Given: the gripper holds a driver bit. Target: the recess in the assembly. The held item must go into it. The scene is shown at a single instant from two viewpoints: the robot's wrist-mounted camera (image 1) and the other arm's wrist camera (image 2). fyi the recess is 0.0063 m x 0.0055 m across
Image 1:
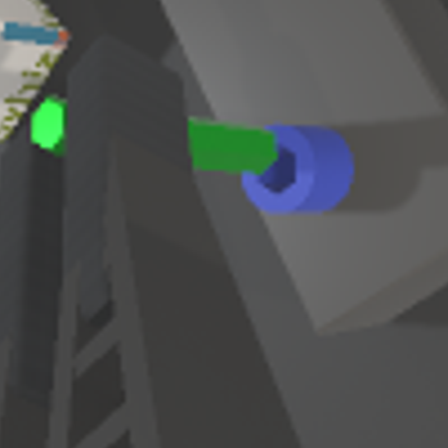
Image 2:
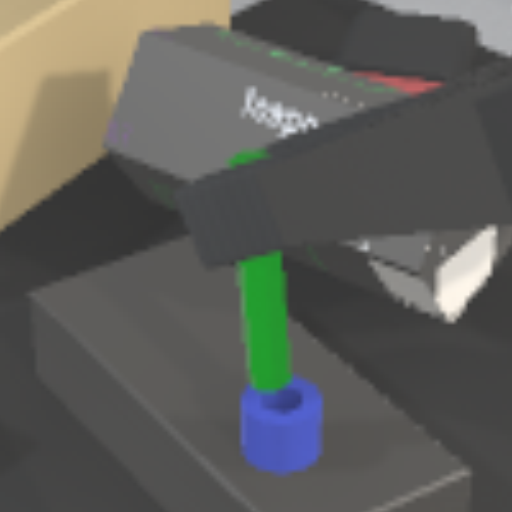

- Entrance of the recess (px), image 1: (277, 169)
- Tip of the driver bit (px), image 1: (260, 149)
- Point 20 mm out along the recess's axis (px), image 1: (166, 166)
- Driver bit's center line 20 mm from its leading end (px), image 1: (138, 136)
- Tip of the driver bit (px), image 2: (269, 382)
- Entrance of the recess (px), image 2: (281, 399)
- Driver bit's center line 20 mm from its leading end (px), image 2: (258, 250)
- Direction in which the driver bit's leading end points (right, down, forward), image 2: [0.08, 0.75, 0.66]
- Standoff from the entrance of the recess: 1.2 mm
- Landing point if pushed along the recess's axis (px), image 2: (269, 389)
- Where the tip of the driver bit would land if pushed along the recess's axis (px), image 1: (267, 150)

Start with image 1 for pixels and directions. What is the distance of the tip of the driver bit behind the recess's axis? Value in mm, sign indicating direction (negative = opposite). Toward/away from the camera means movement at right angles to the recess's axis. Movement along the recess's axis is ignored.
1.6

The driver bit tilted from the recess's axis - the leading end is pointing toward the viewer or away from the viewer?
Toward

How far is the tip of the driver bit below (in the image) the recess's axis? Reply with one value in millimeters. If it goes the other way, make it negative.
-2.2

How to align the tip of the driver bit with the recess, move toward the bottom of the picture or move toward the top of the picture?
Down

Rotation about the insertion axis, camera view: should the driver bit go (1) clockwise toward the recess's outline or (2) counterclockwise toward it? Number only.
1
